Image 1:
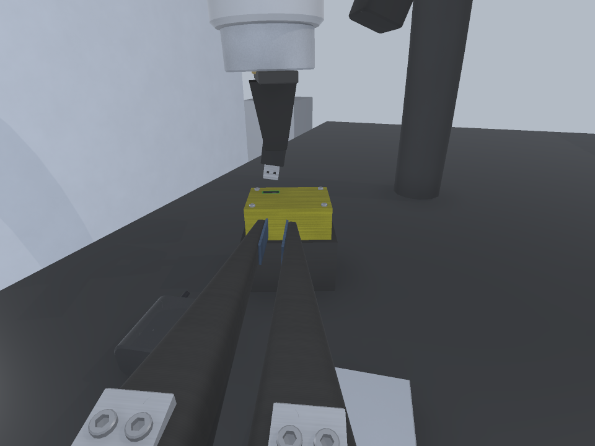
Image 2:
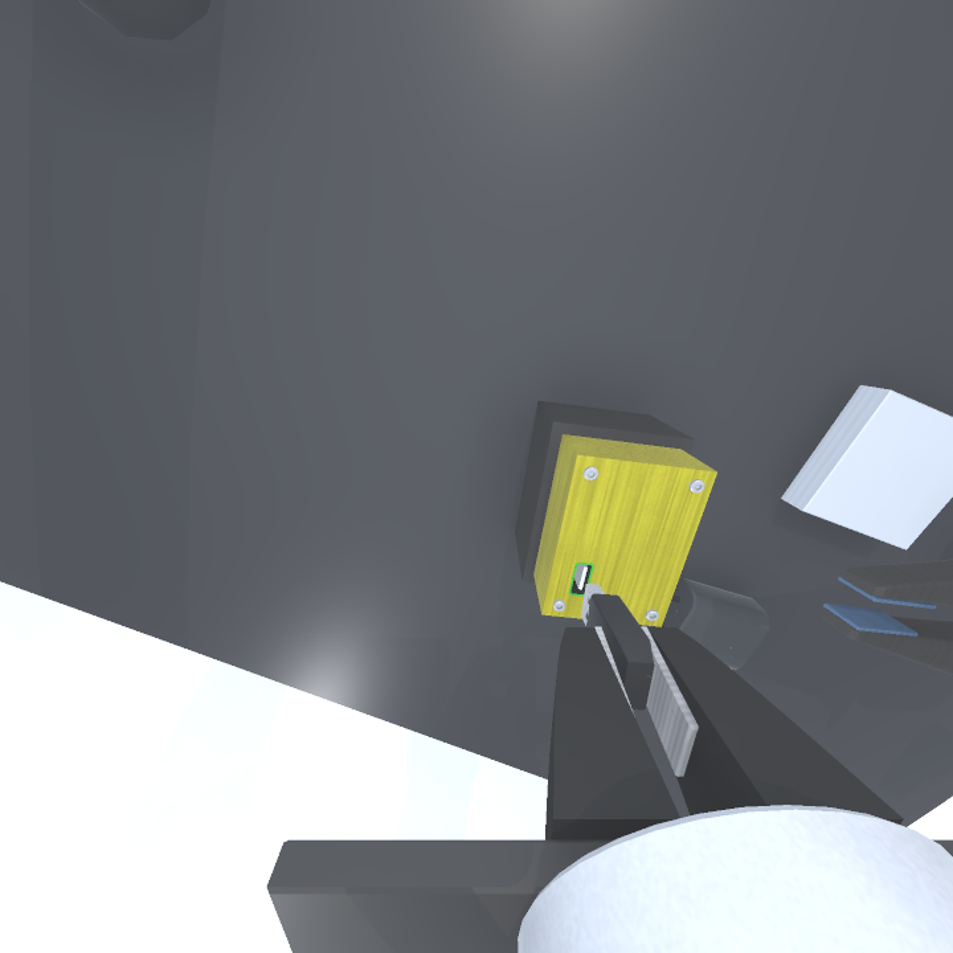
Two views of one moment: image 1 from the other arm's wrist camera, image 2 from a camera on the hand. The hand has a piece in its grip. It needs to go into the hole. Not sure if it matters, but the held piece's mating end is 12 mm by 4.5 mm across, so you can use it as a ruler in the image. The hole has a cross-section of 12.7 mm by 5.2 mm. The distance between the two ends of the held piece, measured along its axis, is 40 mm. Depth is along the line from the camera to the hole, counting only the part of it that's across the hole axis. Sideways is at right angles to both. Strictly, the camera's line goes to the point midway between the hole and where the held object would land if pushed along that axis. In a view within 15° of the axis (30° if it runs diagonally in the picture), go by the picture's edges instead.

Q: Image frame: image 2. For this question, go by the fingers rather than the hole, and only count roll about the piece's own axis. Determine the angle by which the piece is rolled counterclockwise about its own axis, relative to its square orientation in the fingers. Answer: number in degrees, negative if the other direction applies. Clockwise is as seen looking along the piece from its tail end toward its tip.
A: -5
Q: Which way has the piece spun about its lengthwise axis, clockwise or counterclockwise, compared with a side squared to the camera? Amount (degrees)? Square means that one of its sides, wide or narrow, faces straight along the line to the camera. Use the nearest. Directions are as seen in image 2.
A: 34 deg clockwise
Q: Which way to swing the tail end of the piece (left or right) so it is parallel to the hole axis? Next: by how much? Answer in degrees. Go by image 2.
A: 4 deg left
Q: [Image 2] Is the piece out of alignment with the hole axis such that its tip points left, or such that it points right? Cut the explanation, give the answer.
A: Left
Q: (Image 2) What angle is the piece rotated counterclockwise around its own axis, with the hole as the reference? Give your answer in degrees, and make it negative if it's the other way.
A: 2
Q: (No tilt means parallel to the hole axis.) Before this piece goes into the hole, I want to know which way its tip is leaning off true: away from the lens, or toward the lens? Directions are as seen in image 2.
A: Away from the lens
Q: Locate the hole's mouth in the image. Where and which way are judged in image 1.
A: (270, 192)
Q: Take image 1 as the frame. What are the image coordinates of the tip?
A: (270, 178)
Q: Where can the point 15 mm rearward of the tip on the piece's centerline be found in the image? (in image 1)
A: (272, 160)
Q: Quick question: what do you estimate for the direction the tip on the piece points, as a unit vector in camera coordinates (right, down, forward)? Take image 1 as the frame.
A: [-0.15, 0.89, 0.42]
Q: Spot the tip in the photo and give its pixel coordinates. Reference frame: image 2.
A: (589, 600)
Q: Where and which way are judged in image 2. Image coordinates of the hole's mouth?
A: (581, 579)
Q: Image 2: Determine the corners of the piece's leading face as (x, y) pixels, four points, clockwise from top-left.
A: (585, 583), (599, 584), (593, 616), (580, 615)
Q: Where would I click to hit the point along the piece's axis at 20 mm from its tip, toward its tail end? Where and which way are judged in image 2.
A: (609, 636)
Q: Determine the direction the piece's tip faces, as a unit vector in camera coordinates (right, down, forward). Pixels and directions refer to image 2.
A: [-0.02, -0.21, 0.98]
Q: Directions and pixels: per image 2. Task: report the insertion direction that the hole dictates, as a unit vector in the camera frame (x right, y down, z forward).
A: [0.00, -0.36, 0.93]
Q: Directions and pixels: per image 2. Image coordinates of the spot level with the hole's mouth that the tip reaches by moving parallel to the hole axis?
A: (581, 579)
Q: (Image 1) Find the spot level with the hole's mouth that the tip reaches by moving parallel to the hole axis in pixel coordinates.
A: (271, 192)
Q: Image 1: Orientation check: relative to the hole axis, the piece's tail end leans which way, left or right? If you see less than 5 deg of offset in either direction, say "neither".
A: Right
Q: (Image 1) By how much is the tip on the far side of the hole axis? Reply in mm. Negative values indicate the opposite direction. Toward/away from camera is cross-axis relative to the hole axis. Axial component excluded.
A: -0.3
